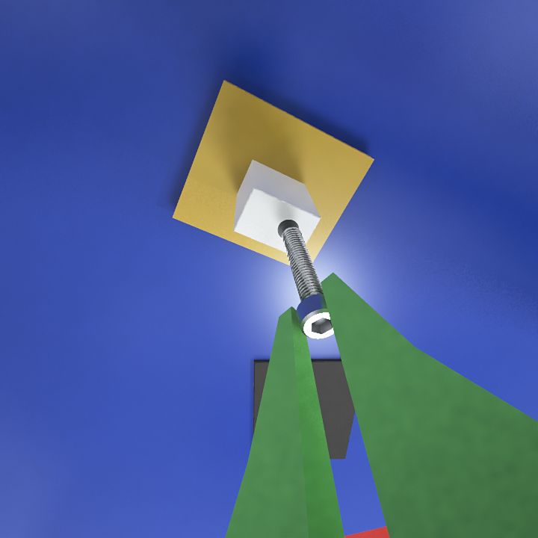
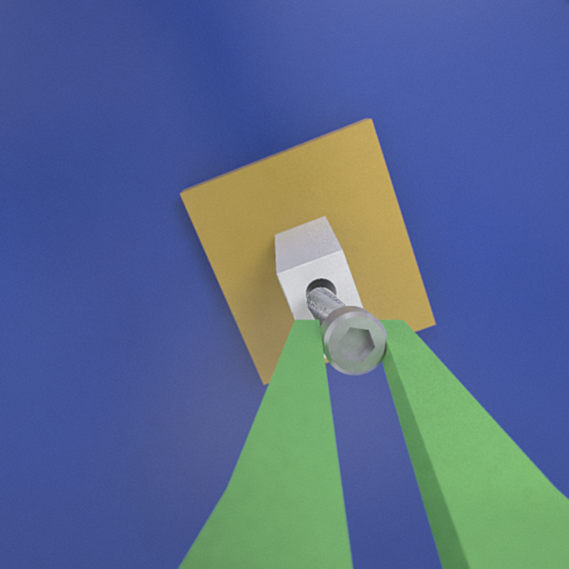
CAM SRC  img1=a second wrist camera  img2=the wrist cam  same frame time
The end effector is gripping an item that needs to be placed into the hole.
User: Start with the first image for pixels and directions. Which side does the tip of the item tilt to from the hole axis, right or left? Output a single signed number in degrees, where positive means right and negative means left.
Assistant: -2
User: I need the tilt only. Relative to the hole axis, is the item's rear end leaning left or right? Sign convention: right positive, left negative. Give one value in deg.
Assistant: +2
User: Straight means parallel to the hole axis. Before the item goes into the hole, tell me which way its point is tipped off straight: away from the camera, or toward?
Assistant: Toward
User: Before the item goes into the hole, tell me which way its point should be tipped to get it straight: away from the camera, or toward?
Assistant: Away
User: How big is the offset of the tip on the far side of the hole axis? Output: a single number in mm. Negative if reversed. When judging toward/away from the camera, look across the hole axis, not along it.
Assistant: -0.4
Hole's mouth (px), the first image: (288, 229)
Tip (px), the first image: (291, 234)
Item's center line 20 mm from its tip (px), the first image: (301, 265)
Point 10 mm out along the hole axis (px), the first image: (290, 239)
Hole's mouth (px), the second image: (321, 293)
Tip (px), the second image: (320, 300)
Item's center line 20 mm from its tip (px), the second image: (332, 314)
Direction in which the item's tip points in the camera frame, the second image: [-0.08, -0.14, 0.99]
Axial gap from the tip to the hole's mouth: 6.7 mm
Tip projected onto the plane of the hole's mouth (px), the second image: (318, 293)
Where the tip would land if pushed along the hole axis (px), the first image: (289, 228)
